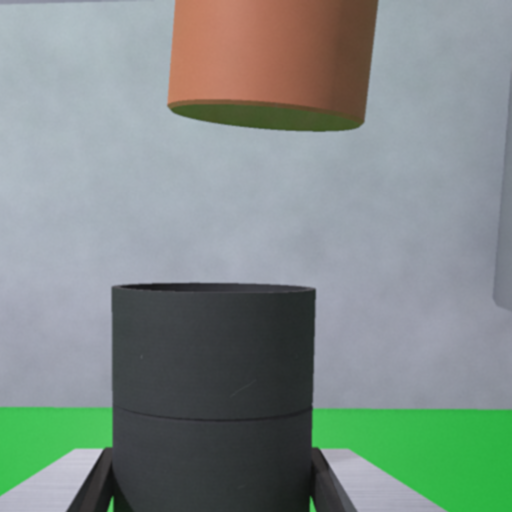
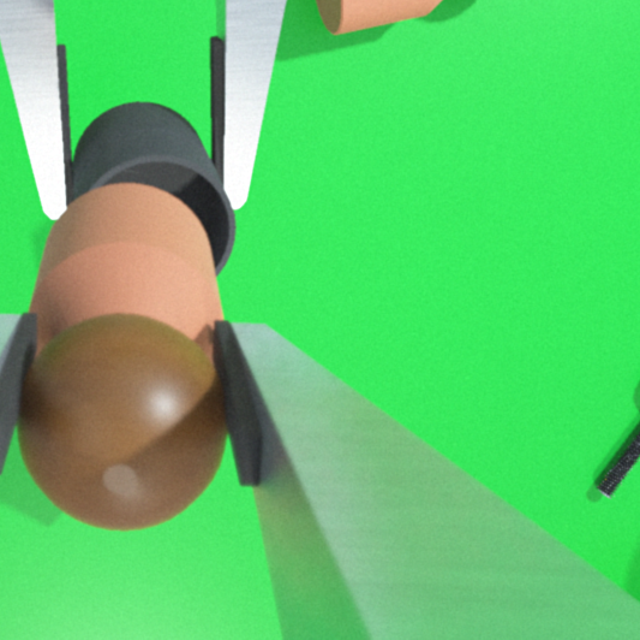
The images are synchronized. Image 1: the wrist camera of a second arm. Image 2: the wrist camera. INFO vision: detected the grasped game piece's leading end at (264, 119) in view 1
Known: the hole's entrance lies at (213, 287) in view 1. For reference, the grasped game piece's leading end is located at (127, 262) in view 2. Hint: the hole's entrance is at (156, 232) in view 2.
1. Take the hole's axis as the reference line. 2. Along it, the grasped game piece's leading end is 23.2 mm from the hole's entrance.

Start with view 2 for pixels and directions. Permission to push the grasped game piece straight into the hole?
No. Swing the grasped game piece's tail end 4° to the right and 3° away from the viewer, pivoting on its leading end. Move the grasped game piece 5.9 mm to the right and 5.3 mm away from the viewer. Then push it straight in.
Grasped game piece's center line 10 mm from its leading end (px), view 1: (272, 42)
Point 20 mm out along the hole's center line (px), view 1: (215, 146)
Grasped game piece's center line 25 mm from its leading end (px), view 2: (124, 329)
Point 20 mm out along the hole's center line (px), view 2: (167, 276)
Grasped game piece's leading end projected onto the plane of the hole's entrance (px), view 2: (118, 212)
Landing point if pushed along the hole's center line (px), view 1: (261, 289)

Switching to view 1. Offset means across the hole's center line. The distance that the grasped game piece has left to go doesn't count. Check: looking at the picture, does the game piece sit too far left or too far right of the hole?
Too far right

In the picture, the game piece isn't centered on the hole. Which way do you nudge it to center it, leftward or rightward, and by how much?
Leftward, 6.9 mm

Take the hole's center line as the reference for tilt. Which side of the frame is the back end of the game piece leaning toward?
Right
